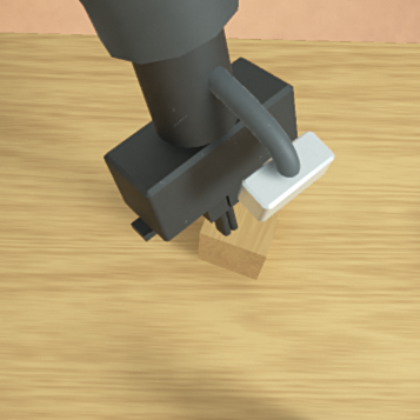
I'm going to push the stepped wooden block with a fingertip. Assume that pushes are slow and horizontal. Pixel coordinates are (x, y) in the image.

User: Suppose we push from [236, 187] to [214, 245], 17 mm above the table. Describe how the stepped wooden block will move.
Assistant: It slides, and turns counterclockwise by about 40° (seen from above).
